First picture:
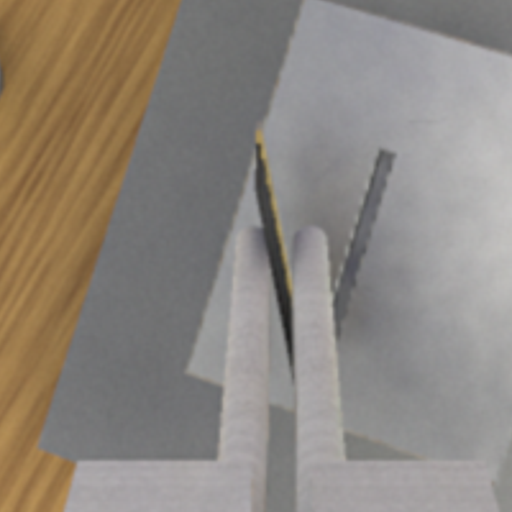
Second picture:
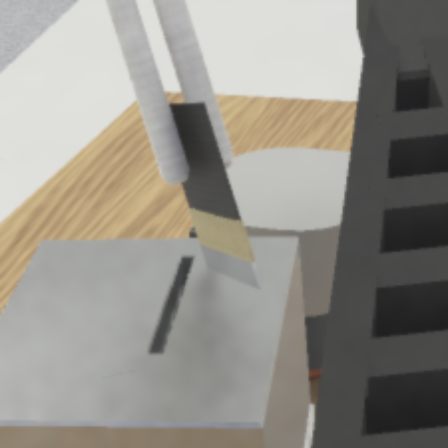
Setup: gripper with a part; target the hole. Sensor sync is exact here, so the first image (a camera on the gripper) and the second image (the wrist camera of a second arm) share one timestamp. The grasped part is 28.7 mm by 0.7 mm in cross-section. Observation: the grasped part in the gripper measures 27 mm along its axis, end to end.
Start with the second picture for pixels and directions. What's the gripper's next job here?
Tilt the part's back end 12° to the right and 17° nearer to the camera, pivoting on its leading end. Roll it 27° clockwise, as seen from its back end. Move the part 10 mm to the left and 4 mm further from the camera. Then push it straight in.

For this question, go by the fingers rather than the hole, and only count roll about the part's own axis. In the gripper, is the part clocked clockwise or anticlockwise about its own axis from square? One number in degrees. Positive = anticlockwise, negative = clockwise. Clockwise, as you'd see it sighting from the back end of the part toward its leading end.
11
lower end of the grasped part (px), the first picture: [279, 224]
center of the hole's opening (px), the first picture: [353, 259]
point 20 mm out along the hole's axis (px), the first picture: [332, 267]
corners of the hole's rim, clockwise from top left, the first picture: [379, 149], [393, 154], [326, 370], [312, 365]
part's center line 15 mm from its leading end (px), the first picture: [279, 266]
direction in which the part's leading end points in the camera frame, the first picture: [0.00, -0.19, 0.98]
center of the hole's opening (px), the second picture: [172, 301]
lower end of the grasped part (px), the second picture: [233, 277]
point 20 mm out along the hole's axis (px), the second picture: [158, 182]
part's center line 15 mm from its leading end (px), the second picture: [203, 181]
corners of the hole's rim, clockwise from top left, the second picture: [181, 255], [193, 255], [161, 353], [148, 353]
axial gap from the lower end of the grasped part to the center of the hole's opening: 5 mm
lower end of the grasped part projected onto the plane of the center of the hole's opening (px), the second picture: [236, 306]
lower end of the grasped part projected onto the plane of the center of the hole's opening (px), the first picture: [286, 223]
